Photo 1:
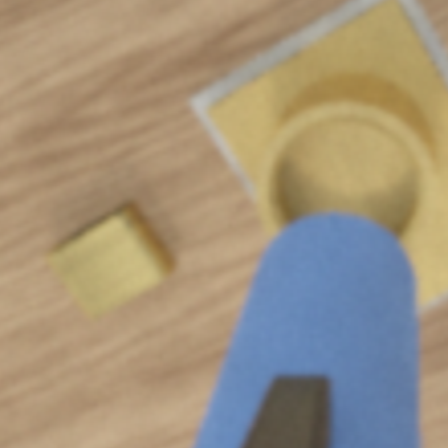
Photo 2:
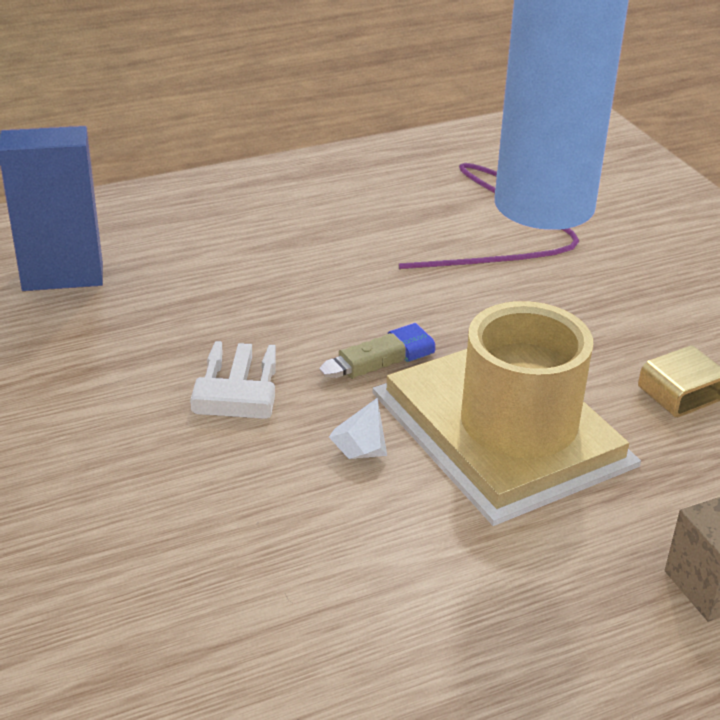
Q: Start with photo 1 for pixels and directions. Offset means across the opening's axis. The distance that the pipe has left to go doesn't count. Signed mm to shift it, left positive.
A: 1.5 mm
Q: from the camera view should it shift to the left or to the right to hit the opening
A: to the left
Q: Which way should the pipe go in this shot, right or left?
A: It should go left.
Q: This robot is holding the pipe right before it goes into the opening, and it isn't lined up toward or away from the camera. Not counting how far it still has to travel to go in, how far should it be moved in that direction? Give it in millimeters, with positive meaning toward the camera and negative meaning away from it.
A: +7.3 mm
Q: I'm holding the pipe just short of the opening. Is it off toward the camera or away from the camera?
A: It's off away from the camera.
